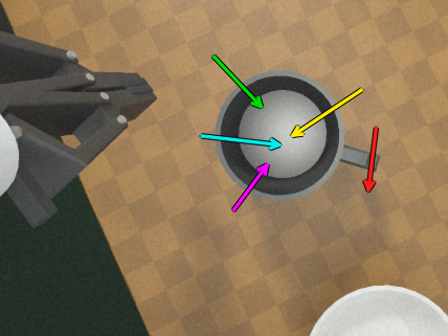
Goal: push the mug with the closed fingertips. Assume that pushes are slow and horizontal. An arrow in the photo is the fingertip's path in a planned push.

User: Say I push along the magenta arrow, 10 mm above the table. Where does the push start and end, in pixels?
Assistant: From (233, 209) to (266, 165)

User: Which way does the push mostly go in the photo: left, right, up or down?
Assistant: up

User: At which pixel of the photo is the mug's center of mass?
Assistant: (288, 136)

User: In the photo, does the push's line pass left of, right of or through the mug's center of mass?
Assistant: Through it

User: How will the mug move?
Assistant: It slides along with almost no turn.
